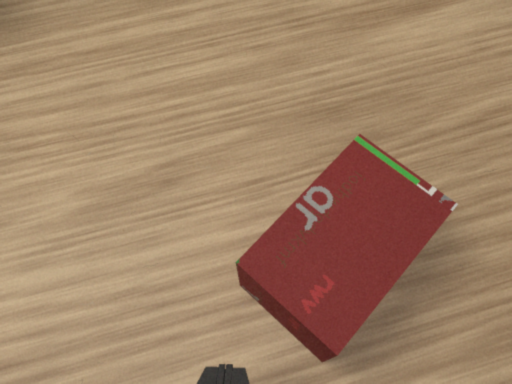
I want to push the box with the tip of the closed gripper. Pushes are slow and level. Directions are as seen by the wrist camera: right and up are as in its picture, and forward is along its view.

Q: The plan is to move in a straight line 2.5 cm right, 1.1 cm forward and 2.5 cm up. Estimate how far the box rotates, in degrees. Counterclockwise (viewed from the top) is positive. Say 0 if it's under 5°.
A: 0
